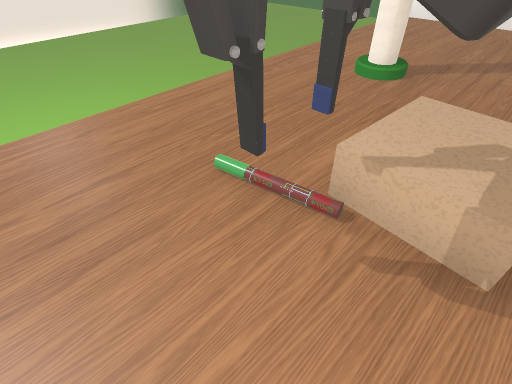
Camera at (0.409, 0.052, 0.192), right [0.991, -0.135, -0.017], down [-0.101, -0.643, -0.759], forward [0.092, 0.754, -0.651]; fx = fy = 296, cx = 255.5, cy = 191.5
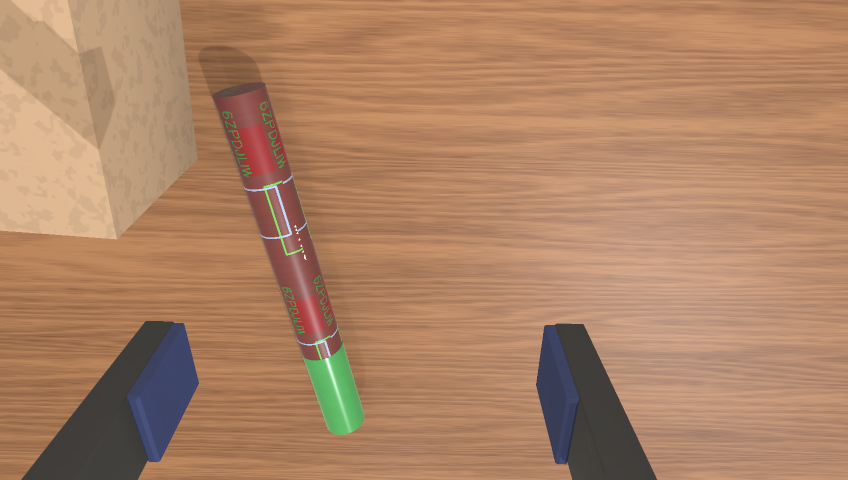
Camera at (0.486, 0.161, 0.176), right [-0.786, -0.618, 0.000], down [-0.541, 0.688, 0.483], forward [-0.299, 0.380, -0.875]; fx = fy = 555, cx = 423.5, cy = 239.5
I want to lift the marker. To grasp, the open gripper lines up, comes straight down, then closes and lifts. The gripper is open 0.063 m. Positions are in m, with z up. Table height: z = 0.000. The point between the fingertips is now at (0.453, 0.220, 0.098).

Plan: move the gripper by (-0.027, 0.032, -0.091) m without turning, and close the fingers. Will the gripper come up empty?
Yes

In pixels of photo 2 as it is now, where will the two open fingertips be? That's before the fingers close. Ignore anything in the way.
(313, 276) and (487, 277)

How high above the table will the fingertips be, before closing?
0.007 m

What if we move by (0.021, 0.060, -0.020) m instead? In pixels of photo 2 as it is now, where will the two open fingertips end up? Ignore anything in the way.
(29, 408) and (290, 409)

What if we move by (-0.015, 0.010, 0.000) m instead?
(237, 419) and (558, 421)
